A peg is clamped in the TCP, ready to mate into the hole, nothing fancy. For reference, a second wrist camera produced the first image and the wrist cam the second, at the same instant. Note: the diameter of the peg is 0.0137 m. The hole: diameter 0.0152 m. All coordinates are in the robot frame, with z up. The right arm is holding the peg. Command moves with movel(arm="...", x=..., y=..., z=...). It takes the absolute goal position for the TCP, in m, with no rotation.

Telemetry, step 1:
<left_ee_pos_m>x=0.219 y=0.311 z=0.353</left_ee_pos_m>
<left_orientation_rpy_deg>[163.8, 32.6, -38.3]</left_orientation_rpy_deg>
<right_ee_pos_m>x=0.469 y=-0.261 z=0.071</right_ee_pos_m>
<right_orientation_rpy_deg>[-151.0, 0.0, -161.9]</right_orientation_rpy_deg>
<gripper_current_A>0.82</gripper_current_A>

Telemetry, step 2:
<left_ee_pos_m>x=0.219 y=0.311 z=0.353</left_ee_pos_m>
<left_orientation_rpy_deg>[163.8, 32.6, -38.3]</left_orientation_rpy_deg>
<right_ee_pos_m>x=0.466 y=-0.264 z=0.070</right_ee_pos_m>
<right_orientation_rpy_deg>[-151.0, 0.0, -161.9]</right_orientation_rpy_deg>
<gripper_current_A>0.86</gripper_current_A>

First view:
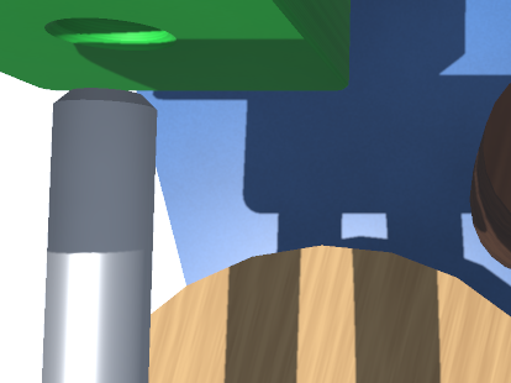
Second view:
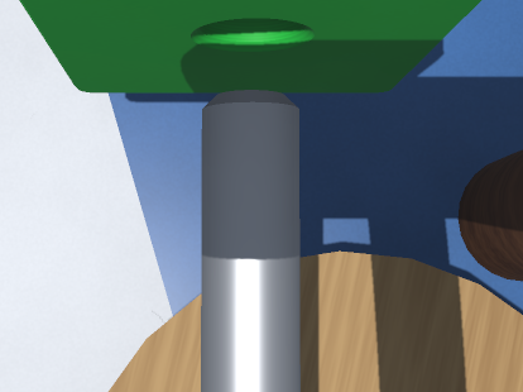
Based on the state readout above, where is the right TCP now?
x=0.466 y=-0.264 z=0.070
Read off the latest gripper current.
0.86 A
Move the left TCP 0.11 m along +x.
movel(arm="left", x=0.329, y=0.311, z=0.353)
